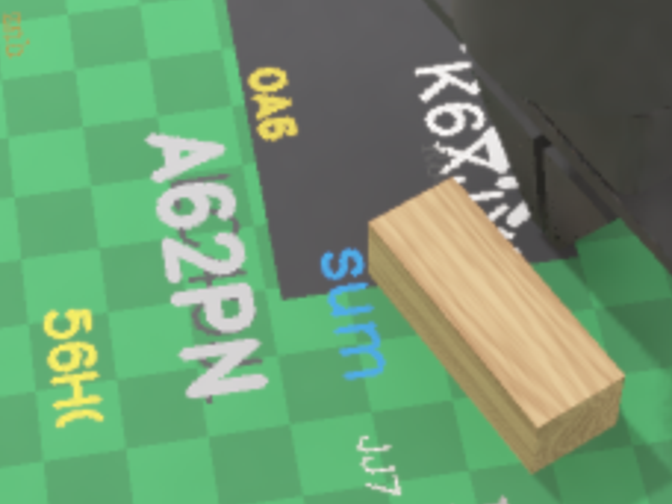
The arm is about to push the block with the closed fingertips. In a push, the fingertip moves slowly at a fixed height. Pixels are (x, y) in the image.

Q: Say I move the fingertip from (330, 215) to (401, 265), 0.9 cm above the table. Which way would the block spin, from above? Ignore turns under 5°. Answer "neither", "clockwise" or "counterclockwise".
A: neither
